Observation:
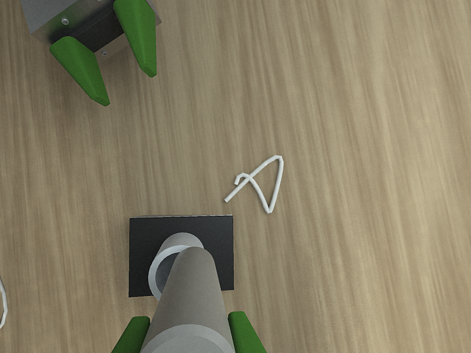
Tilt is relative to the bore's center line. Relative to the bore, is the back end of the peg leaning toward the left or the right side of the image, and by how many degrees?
Toward the left side, 2 degrees
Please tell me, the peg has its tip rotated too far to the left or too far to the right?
Too far to the right.
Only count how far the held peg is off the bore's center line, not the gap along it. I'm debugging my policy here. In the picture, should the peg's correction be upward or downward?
Downward
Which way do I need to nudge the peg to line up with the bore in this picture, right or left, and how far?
Left, 10 mm
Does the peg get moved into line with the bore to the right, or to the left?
left
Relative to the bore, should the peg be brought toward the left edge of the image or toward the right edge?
It should be brought toward the left edge.
